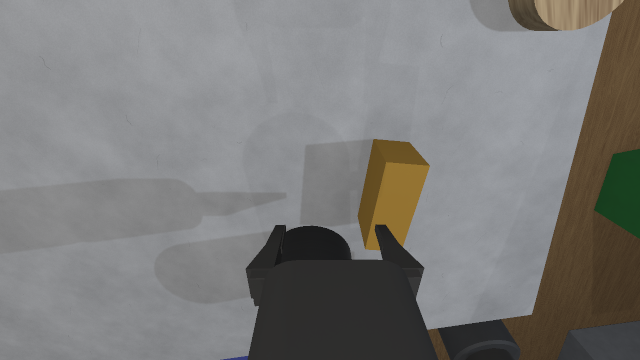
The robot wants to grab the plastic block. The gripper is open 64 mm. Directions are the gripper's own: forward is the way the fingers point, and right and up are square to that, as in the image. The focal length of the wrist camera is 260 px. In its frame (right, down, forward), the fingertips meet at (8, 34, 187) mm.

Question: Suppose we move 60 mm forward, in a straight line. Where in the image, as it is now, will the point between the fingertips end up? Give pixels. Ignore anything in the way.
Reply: (327, 185)

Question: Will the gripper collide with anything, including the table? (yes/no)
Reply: yes

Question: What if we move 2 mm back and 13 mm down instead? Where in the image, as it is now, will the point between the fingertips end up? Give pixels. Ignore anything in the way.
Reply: (330, 243)

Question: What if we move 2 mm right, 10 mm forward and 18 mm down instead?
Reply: (331, 237)
